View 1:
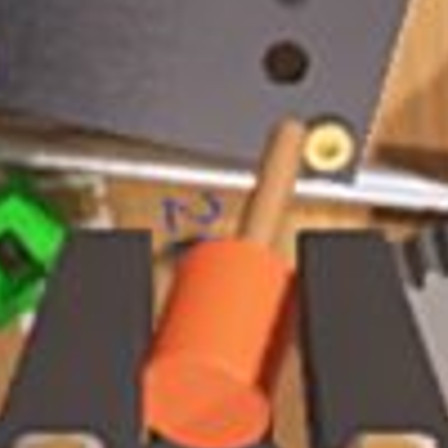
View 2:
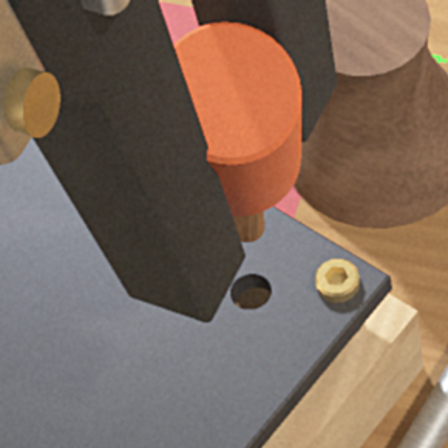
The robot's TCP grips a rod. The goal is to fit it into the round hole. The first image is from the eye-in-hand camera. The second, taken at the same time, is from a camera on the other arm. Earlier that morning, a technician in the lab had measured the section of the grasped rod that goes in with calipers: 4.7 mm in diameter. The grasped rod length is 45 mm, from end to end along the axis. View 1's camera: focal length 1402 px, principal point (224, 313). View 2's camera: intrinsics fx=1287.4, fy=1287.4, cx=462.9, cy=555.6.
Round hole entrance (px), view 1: (285, 63)
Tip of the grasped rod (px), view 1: (290, 137)
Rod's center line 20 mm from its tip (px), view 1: (254, 243)
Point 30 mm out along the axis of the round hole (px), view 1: (296, 151)
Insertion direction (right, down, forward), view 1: [0.00, -0.49, 0.87]
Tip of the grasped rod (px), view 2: (247, 225)
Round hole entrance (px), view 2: (251, 291)
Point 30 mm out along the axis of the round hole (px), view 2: (207, 161)
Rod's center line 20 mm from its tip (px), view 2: (240, 175)
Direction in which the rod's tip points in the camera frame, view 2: [-0.13, 0.03, 0.99]
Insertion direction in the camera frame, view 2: [0.03, 0.35, 0.94]
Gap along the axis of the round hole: 0.0182 m
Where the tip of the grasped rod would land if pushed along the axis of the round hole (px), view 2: (270, 298)
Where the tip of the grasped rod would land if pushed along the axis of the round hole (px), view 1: (284, 86)

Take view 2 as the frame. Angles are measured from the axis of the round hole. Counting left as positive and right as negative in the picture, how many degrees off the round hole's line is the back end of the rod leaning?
-3°

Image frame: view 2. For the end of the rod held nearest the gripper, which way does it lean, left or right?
right

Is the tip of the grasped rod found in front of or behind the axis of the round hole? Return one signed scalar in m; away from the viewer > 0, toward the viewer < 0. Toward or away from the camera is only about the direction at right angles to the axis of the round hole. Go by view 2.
-0.0021

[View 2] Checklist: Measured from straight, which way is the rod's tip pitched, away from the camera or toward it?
The tip is pitched 20° away from the camera.

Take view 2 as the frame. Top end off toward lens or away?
toward

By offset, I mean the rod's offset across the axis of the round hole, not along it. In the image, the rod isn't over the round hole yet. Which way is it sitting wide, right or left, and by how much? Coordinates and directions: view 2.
Right, 2.3 mm

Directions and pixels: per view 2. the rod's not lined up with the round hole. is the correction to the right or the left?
to the left
